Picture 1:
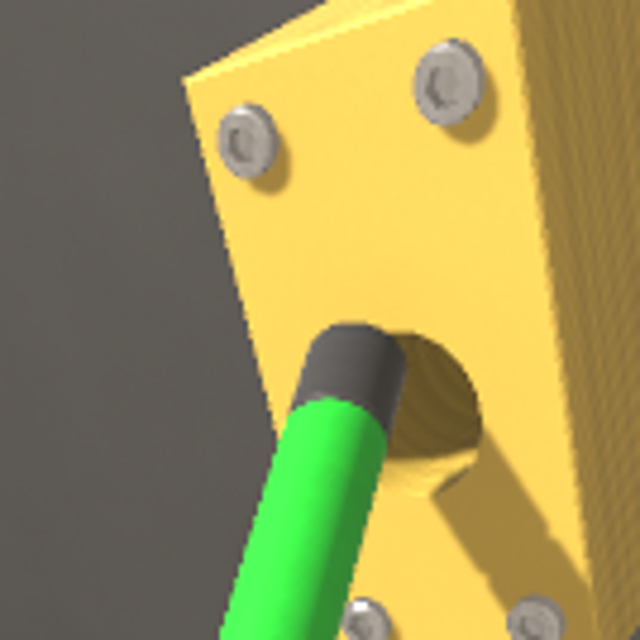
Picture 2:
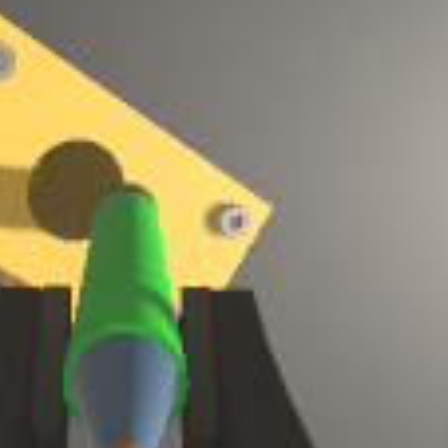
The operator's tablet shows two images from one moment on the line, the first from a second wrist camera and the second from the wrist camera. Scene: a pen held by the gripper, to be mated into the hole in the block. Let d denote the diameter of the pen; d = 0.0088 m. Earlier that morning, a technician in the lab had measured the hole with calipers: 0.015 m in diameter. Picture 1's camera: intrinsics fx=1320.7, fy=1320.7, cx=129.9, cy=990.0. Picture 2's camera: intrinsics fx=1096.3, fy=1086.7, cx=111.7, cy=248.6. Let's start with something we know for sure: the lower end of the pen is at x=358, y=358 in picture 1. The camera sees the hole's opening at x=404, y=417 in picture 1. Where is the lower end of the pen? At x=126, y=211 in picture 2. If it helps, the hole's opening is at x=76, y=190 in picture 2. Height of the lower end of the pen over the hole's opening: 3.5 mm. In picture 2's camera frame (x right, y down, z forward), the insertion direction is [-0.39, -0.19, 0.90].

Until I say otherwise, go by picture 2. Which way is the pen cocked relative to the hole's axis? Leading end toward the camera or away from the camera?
Away
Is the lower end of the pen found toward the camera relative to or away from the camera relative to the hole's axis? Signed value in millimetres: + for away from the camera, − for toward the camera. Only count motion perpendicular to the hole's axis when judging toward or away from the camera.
+6.9
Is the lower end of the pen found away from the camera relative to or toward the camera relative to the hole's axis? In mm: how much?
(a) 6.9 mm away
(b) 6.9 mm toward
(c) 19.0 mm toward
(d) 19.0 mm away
a
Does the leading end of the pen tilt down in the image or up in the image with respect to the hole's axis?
Up
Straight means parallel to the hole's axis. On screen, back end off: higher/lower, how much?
Lower, 8.1°
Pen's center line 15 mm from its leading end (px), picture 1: x=321, y=486
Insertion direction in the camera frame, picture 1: [0.58, -0.65, 0.49]
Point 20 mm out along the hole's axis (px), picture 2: x=133, y=213
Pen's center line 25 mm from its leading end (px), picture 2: x=126, y=242
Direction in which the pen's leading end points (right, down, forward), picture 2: [0.01, -0.19, 0.98]
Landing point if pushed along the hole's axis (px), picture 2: x=116, y=207
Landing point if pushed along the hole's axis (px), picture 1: x=378, y=341
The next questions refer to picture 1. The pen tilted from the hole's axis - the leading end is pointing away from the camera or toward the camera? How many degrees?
Away, 1.2°
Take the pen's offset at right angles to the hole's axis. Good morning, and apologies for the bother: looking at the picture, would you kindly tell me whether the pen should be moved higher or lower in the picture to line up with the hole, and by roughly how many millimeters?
Lower, by 6.5 mm
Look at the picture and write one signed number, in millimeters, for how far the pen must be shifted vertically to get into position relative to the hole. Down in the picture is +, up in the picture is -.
+6.5 mm
